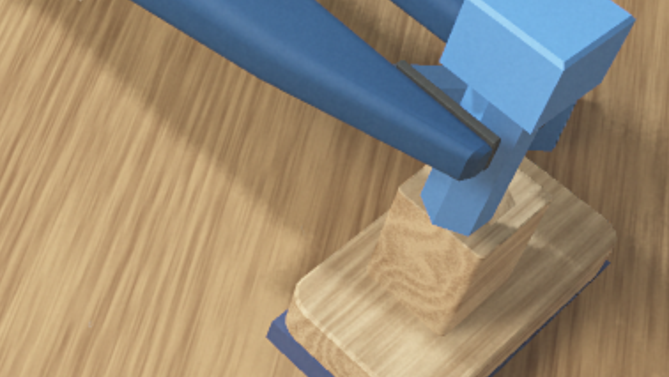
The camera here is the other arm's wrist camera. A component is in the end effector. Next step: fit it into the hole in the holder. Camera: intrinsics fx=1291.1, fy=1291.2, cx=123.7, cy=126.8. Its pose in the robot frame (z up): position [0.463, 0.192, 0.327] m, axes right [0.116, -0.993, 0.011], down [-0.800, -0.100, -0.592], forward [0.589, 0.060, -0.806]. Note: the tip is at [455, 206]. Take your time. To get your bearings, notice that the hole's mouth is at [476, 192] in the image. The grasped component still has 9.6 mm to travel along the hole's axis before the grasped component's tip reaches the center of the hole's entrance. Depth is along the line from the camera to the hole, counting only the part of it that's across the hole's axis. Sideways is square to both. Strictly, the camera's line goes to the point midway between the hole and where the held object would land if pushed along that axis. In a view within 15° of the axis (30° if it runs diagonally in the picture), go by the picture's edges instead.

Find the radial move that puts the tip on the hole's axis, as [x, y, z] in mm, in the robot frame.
[12.9, -8.3, -1.3]

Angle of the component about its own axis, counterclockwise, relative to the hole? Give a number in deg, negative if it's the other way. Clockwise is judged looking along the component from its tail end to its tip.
-2

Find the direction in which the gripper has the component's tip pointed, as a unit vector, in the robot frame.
[-0.09, 0.08, -0.99]

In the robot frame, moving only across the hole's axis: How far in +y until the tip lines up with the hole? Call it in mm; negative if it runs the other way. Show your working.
Move right ≈ 2.9 mm, along [-0.38, -0.93, -0.03]
Move away from the camera ≈ 15.1 mm, along [0.92, -0.37, -0.08]
y: 2.9 × -0.93 + 15.1 × -0.37 = -8.3 mm
Answer: -8.3

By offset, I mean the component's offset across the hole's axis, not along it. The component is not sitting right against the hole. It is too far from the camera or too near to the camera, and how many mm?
Too near to the camera, by 15.1 mm.

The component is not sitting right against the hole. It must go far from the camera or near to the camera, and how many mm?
Far from the camera, by 15.1 mm.

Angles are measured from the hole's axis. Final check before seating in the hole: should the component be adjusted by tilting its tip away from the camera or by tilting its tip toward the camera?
It should be adjusted by tilting its tip 2° away from the camera.

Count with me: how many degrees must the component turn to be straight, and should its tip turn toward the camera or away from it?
2 degrees, away from the camera.

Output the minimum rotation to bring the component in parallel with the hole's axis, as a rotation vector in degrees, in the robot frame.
[-1, -1, 0]
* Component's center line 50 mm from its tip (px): [524, 63]
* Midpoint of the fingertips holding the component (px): [521, 134]
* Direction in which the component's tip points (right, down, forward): [-0.10, 0.65, 0.75]
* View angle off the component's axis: 42°
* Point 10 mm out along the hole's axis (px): [487, 168]
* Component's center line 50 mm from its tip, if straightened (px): [520, 66]
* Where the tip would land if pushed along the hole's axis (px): [445, 229]
